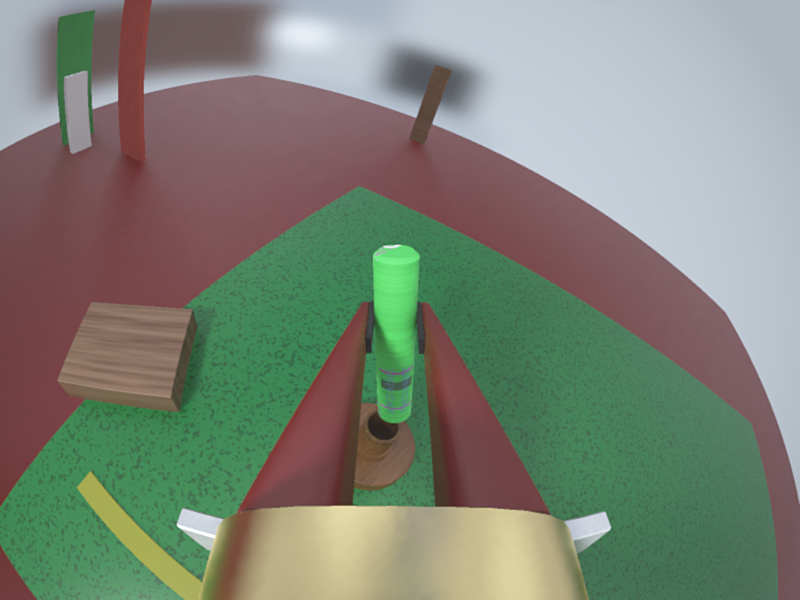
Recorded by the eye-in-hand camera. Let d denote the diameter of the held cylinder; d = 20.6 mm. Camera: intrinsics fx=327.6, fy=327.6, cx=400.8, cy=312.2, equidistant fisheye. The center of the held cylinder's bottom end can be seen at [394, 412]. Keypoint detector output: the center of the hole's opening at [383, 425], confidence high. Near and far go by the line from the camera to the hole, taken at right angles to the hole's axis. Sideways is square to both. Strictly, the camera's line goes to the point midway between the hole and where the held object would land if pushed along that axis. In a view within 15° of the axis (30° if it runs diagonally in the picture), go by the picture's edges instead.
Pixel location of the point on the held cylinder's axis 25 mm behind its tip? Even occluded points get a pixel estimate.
[394, 384]
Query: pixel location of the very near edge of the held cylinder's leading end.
[388, 421]
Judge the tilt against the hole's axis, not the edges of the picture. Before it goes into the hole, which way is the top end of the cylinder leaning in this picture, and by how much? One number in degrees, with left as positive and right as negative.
20°
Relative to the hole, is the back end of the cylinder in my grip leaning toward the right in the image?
No
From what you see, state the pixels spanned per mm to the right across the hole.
1.5
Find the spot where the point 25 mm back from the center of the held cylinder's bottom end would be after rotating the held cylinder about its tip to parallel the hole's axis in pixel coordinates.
[406, 393]
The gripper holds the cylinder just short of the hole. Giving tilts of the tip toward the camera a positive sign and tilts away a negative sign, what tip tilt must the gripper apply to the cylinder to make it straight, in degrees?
-5°
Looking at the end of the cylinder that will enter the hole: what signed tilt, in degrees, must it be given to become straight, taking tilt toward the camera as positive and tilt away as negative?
-5°
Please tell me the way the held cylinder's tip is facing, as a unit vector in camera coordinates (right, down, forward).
[-0.02, 0.85, 0.53]
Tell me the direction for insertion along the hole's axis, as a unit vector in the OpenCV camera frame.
[-0.29, 0.67, 0.68]
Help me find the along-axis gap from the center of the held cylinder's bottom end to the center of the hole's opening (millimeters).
12.9
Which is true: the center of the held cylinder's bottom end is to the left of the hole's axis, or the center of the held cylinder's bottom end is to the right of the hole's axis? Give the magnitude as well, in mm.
1.6 mm right
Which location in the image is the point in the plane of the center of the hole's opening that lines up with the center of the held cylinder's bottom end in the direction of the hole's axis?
[389, 420]
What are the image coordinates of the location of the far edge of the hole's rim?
[390, 414]
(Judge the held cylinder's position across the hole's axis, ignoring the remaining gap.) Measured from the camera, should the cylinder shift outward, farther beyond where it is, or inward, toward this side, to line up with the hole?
Inward
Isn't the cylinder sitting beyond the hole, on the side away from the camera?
Yes
